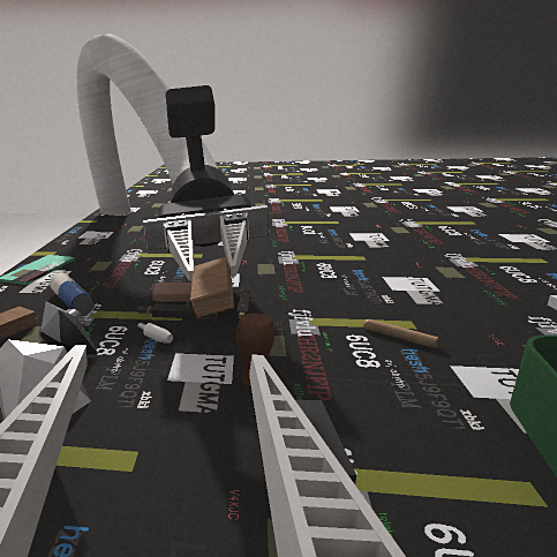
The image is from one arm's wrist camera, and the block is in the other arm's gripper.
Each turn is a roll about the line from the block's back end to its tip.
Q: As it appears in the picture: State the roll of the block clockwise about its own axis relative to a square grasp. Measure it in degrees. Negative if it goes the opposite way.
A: -12
